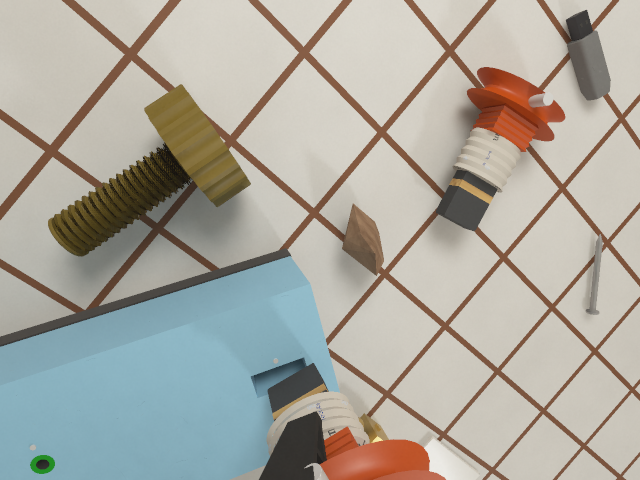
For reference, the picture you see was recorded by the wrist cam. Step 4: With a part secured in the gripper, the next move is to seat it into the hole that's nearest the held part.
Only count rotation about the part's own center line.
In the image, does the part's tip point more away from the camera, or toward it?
Away
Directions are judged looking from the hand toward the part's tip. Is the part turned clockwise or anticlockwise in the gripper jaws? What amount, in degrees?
0°
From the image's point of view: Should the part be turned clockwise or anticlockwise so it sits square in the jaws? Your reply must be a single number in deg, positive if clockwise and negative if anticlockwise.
0
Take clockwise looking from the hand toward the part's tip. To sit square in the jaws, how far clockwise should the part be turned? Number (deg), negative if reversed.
0
